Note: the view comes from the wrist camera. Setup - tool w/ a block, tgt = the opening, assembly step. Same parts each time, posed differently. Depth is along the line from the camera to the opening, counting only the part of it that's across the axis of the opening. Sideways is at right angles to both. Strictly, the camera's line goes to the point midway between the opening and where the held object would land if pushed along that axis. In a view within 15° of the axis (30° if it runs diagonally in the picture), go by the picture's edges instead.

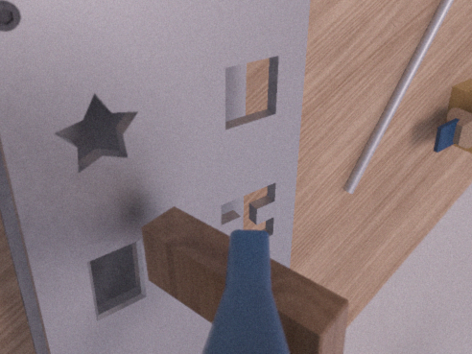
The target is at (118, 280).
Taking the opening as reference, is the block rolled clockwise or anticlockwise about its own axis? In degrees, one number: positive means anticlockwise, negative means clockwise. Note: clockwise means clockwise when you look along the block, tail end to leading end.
2
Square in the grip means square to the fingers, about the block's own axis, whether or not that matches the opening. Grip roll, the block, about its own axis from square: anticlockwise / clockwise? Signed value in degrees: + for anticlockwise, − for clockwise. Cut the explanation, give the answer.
1
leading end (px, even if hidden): (160, 242)
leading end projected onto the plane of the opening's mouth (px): (146, 226)

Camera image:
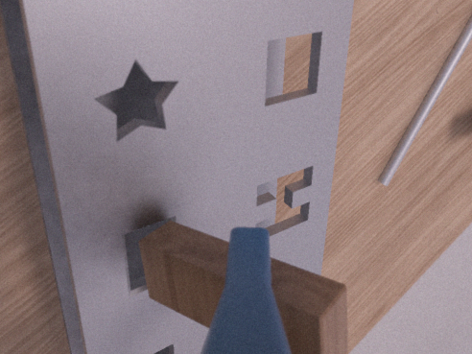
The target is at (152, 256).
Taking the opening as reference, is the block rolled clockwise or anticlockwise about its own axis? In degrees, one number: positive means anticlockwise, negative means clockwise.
0
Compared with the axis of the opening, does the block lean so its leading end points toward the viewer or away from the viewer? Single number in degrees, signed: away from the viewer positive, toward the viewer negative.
1
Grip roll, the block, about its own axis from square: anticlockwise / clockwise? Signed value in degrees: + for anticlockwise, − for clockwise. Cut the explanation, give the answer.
-2
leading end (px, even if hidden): (158, 258)
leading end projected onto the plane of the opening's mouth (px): (153, 251)

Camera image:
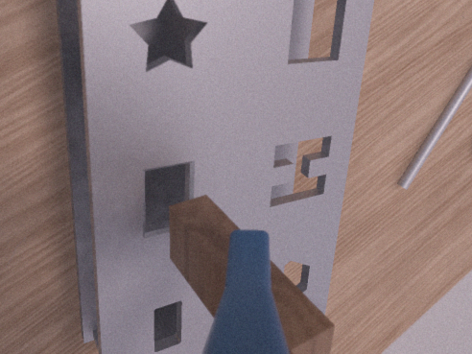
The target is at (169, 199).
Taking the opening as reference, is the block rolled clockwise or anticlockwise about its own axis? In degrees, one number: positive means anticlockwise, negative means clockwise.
3
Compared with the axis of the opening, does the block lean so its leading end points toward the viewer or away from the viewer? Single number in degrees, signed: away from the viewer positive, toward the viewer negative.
-5
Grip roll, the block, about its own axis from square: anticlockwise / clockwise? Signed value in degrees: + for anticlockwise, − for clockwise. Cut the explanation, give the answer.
-2
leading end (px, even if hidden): (187, 225)
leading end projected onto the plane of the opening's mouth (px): (177, 213)

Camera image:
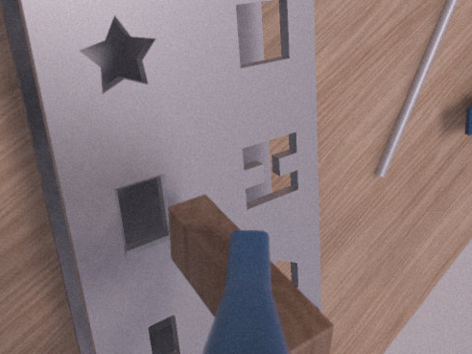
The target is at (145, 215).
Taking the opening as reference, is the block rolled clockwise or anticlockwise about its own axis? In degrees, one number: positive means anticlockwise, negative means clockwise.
0
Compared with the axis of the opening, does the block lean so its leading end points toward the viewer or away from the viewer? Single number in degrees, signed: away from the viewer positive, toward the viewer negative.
-8
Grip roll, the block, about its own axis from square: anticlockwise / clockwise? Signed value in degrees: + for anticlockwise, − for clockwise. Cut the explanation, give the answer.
0
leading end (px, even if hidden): (187, 225)
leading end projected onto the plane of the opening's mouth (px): (168, 208)

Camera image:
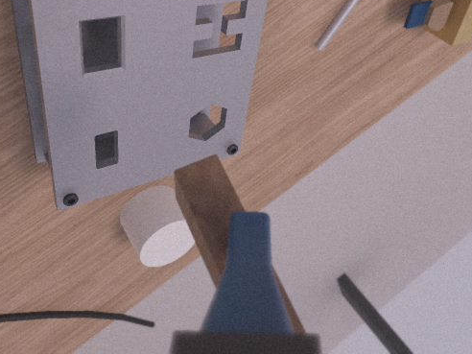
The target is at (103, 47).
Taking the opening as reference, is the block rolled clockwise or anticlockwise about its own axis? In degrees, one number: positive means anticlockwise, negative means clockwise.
13
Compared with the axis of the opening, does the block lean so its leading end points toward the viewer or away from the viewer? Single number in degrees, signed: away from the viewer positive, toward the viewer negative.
-16
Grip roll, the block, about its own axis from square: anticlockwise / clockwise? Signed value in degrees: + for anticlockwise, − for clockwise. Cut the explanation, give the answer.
13
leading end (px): (194, 175)
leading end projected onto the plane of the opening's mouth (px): (101, 47)

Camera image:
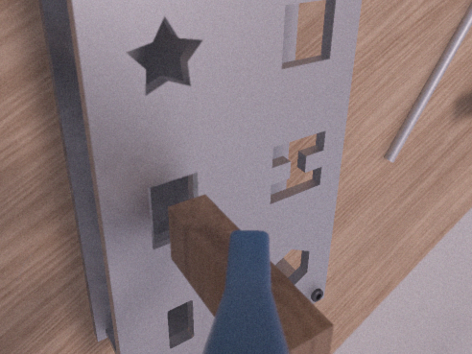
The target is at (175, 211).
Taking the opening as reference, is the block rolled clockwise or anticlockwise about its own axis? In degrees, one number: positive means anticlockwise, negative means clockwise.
0
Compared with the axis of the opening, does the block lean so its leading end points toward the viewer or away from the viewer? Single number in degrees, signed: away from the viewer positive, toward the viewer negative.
0
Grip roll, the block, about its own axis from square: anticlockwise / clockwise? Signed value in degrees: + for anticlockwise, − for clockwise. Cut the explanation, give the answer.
0
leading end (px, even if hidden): (187, 225)
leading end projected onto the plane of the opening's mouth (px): (175, 211)

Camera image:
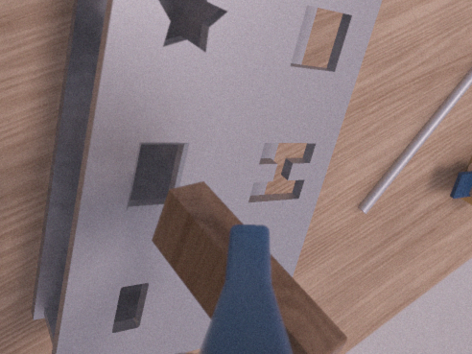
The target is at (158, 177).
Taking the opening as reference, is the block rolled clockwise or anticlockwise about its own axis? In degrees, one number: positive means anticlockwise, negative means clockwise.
1
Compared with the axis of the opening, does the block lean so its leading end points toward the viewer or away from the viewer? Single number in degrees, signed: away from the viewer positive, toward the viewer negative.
-17
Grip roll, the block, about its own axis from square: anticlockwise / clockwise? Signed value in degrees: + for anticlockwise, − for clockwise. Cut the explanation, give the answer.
-13
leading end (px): (176, 209)
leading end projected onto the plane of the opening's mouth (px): (156, 183)

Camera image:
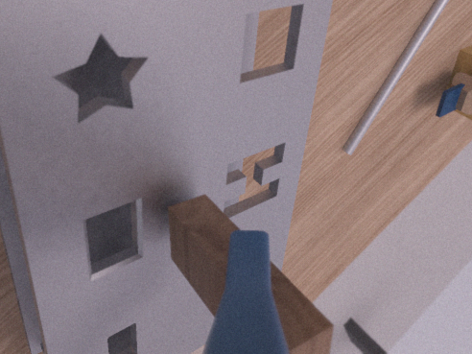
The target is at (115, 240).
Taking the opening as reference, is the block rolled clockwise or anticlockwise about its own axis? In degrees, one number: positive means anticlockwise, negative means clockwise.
0
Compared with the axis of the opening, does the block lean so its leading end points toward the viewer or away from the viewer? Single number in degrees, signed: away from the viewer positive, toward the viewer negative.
8
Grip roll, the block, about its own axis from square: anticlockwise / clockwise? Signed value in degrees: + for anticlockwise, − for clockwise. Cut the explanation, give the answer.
0
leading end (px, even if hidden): (187, 225)
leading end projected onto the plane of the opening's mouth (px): (180, 217)
